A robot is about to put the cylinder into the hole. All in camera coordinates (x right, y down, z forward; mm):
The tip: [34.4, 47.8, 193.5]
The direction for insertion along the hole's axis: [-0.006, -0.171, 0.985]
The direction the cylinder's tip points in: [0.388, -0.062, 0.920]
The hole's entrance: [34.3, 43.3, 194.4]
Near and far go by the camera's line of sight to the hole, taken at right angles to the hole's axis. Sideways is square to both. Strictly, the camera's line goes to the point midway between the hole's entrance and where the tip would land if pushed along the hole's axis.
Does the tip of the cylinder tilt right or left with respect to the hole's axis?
right

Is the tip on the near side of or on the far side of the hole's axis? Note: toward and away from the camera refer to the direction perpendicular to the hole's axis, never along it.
far side

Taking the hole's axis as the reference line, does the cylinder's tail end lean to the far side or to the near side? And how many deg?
near side, 15°
